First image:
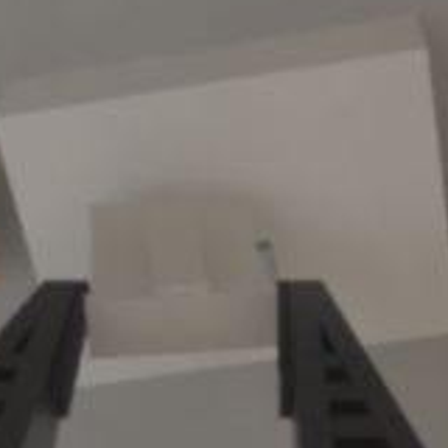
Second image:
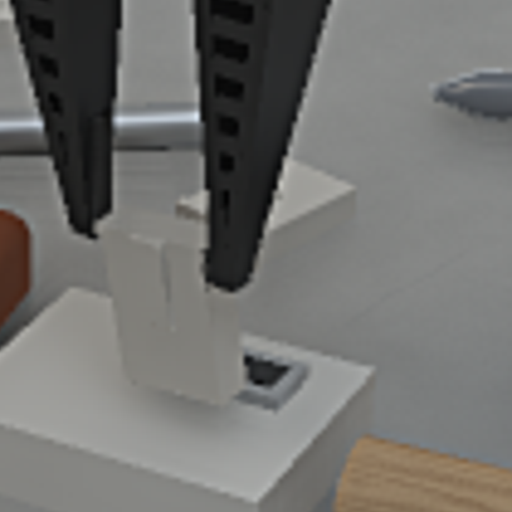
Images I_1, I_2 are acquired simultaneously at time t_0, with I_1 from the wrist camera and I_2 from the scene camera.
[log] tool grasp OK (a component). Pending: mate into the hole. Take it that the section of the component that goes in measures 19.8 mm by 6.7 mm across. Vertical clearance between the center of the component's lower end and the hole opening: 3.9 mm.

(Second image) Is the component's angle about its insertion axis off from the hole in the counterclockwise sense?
No.

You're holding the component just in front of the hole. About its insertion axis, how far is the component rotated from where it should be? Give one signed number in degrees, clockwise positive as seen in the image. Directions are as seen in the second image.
+9.8°

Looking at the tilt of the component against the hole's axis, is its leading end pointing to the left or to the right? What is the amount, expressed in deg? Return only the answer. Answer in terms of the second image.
Right, 7.8 deg

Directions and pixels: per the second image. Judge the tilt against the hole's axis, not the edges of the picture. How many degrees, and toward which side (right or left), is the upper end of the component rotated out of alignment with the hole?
7.8° to the left
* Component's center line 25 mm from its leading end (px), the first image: (180, 309)
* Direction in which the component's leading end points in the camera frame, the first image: [-0.13, -0.40, 0.91]
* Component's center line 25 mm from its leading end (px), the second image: (165, 247)

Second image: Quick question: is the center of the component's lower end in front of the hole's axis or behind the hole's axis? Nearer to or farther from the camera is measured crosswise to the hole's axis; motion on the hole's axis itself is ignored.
In front

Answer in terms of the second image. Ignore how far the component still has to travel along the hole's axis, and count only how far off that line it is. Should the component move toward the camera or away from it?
away
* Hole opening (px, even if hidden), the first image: (189, 299)
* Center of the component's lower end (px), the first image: (166, 222)
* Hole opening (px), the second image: (225, 362)
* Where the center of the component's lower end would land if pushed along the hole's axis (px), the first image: (168, 209)
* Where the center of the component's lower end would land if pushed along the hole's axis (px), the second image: (185, 404)

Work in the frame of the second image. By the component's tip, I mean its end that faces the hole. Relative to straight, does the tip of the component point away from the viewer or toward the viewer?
toward

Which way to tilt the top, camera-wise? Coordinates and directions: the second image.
Toward the camera.
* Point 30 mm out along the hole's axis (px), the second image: (228, 202)
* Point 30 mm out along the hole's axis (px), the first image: (178, 427)
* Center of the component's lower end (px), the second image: (185, 384)
